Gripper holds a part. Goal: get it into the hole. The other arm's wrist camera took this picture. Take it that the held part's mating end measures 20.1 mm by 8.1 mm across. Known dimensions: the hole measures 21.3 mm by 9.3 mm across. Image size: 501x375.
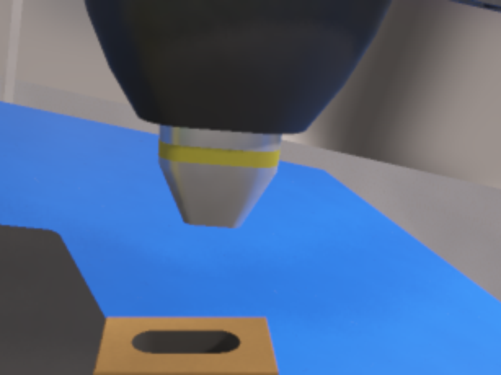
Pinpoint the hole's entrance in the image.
(186, 341)

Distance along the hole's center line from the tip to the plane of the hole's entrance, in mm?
23.0 mm

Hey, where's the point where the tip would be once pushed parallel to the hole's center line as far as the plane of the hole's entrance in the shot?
(209, 336)

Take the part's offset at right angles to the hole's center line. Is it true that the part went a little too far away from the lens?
Yes

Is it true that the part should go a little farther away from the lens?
No

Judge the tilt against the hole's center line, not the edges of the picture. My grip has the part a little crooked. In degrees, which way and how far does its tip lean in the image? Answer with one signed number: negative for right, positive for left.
4°

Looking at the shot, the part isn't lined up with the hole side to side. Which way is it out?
Right
